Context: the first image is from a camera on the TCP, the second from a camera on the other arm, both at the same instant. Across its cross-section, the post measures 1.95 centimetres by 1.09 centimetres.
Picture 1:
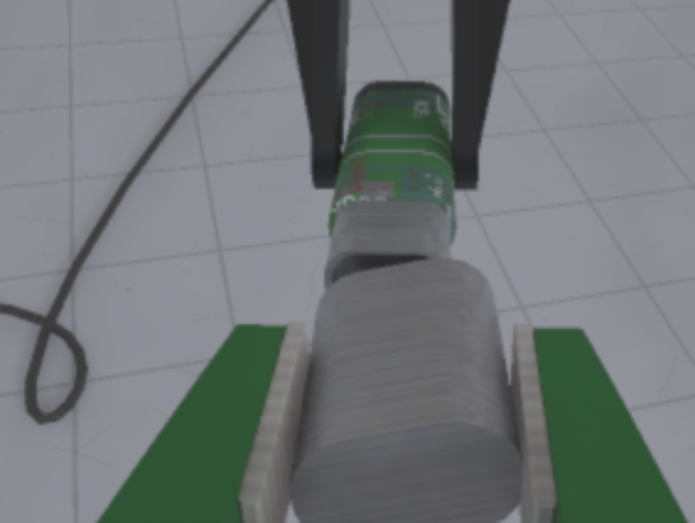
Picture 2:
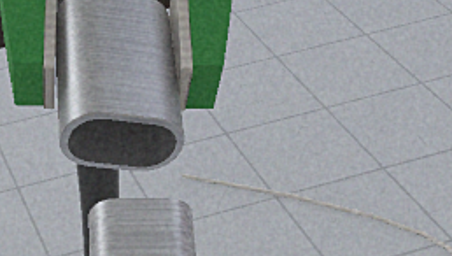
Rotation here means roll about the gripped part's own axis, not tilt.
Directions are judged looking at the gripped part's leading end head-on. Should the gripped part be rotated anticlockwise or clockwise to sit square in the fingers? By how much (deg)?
Anticlockwise, 11°

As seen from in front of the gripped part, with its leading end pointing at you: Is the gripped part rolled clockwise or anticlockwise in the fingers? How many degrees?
Clockwise, 11°

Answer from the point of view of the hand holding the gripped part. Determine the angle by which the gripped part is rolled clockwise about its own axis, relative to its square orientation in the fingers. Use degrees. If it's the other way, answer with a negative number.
-11

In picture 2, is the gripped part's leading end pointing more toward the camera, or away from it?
Toward

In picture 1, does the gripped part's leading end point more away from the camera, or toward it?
Away
